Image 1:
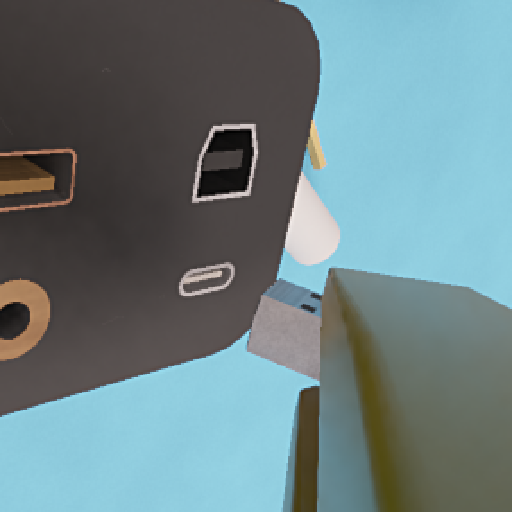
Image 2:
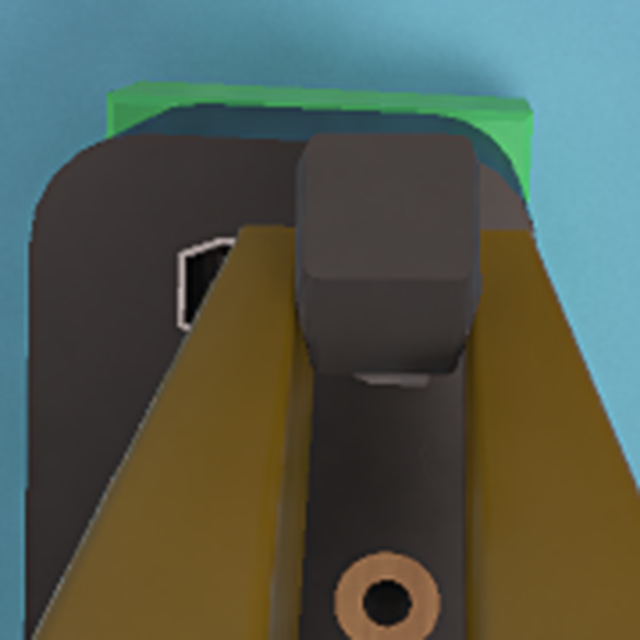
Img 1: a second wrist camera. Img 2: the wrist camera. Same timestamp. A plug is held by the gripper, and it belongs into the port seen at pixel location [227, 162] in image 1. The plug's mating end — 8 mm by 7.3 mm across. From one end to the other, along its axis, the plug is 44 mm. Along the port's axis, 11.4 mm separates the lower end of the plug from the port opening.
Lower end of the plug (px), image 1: (263, 312)
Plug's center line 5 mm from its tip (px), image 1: (300, 326)
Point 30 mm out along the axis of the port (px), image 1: (423, 260)
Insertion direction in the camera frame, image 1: [-0.67, -0.50, 0.56]
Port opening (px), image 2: (228, 291)
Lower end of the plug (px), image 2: (383, 337)
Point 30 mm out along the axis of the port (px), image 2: (171, 373)
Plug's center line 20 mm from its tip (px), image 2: (385, 289)
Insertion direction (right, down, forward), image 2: [0.02, -0.13, 0.99]
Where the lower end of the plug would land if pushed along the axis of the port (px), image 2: (389, 309)
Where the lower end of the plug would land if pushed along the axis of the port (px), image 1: (203, 274)
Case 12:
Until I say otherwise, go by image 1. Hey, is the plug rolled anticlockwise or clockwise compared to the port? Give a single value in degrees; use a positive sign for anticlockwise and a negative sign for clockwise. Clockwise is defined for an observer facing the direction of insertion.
2
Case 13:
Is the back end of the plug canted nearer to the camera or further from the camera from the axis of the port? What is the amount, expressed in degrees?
21° further
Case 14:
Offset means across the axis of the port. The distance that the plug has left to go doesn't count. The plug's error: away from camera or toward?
Away from the camera.
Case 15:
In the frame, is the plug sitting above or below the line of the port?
Below
